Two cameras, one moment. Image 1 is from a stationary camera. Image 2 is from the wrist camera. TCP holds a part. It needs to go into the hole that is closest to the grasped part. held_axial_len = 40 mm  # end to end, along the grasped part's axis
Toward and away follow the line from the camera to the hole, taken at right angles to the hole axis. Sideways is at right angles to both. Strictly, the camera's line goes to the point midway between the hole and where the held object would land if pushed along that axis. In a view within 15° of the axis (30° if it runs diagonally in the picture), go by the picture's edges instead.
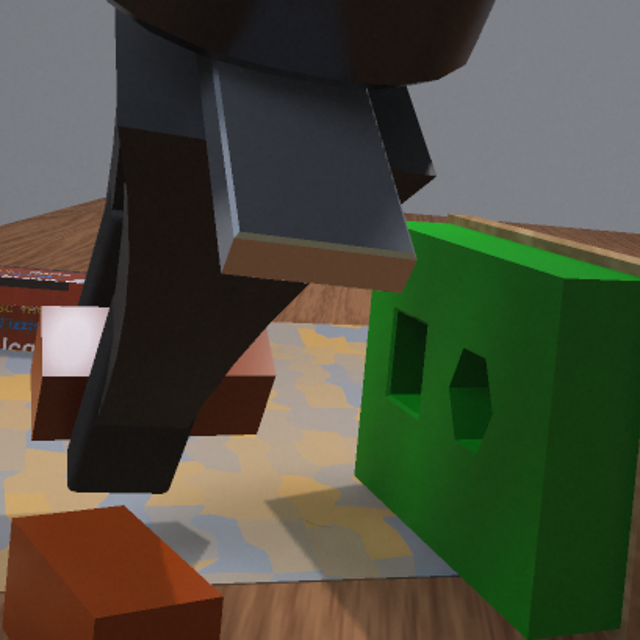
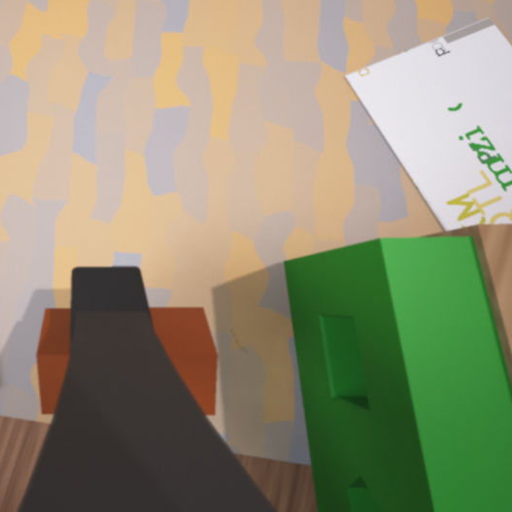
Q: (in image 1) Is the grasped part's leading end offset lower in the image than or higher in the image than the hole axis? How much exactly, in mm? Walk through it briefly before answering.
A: Tip at x=259, y=372, hole at x=405, y=361
Gap along the axis ≈ 29.7 mm
Pushed straight in, it lands at x=404, y=371
Its miss has a component of 9.8 px toward the bottom of the picture
Scale that way ≈ 4.98 px/mm
Offset = 9.8 / 4.98 = 2.0 mm
So: 2.0 mm lower
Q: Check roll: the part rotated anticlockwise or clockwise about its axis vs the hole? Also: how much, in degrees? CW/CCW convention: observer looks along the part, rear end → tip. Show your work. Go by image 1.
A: Across its tip, its midline runs from x=253, y=340 to x=266, y=405
Matched to the hole, that would run from x=249, y=362 to x=270, y=381
So it's rolled about 35° clockwise
So: 35° clockwise
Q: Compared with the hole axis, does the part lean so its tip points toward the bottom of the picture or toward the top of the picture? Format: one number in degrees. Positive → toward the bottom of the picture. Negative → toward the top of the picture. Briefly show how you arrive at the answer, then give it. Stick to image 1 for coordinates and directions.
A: Tip at x=259, y=372
30 mm back along its center line: x=93, y=372
If it were straight, that would be at x=93, y=372
The difference has a component of 0.0 px toward the bottom of the picture
At about 5.65 px/mm, that's 0.0 / 5.65 = 0.0 mm
Its rear end leans asin(0.0 / 30) = 0° that way
So: 0
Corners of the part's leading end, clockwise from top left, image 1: x=262, y=310, x=276, y=375, x=256, y=434, x=244, y=369
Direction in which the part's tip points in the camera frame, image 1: [0.88, 0.08, 0.47]
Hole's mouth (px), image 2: x=341, y=359
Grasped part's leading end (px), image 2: x=208, y=358
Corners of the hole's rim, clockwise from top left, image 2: x=320, y=316, x=352, y=319, x=368, y=411, x=332, y=395
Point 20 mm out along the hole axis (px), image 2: x=252, y=359
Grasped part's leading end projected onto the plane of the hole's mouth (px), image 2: x=338, y=358
